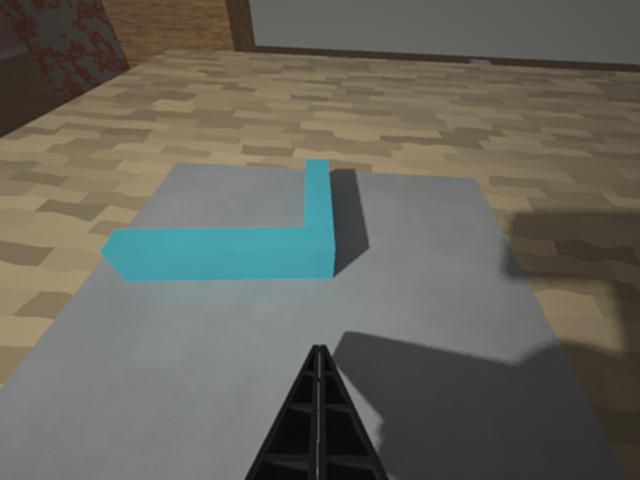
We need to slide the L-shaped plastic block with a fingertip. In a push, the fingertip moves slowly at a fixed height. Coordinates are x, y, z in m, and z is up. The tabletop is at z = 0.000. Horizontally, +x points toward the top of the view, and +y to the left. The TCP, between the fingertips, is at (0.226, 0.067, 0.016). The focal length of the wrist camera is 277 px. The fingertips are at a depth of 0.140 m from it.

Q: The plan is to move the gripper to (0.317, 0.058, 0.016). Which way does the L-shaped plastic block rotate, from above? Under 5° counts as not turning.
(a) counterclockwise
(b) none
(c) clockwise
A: a
